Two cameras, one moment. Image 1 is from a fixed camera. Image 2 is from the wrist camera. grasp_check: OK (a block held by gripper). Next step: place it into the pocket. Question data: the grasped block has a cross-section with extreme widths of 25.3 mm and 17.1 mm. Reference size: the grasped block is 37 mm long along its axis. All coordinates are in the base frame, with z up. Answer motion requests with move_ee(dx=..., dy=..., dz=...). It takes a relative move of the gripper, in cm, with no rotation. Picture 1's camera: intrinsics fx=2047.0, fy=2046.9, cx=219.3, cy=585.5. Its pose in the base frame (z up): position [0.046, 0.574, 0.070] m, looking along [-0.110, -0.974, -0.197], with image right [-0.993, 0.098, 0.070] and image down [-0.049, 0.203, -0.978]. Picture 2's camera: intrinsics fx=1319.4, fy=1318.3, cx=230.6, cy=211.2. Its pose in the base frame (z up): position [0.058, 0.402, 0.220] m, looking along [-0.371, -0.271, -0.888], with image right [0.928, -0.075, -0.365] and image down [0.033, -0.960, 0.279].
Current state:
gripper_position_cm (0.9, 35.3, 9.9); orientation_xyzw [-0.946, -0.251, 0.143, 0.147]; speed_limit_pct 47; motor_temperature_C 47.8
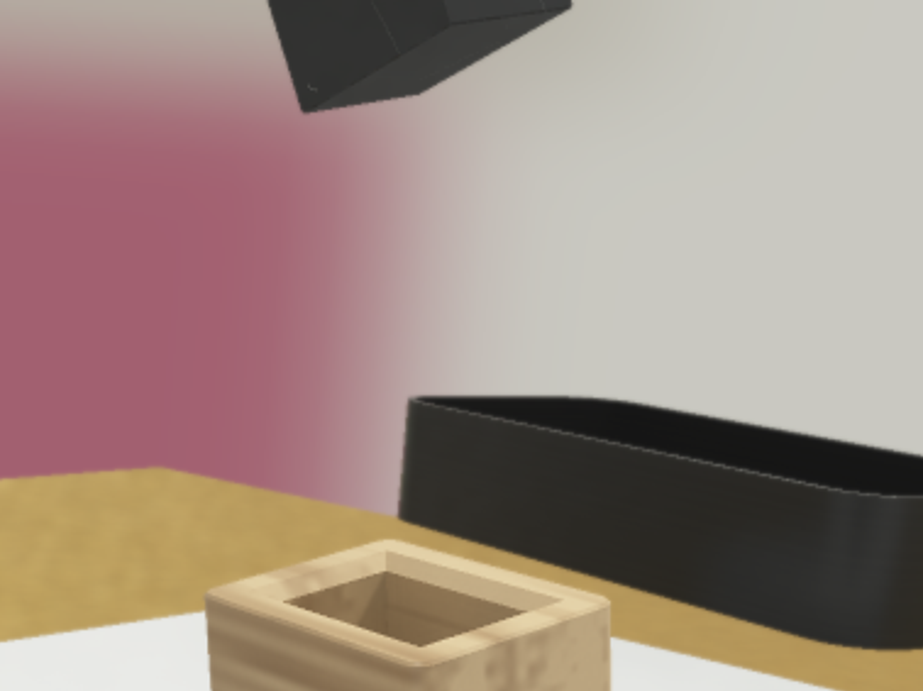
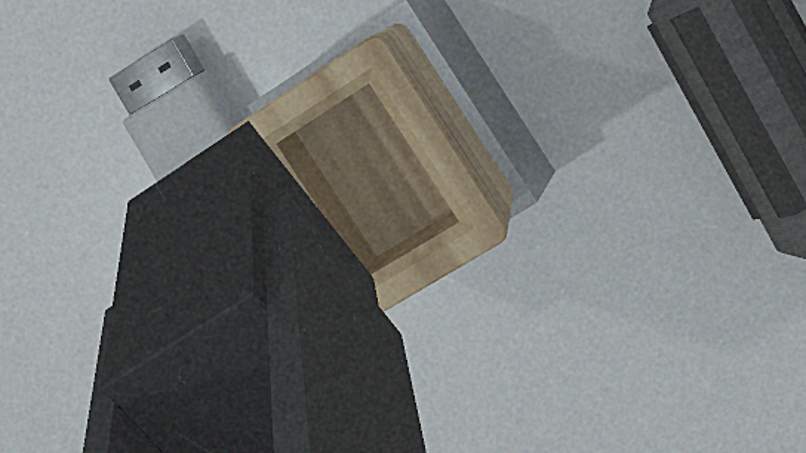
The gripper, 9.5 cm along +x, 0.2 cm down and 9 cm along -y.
move_ee(dx=9.5, dy=-9.0, dz=-0.2)
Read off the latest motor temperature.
47.8 C
